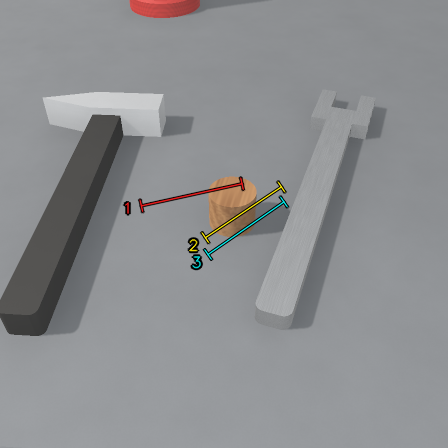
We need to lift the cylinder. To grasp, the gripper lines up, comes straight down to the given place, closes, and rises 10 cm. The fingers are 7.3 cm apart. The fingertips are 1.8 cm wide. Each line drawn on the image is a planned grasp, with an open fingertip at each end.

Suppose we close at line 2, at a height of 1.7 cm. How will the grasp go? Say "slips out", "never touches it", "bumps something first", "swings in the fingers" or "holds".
holds
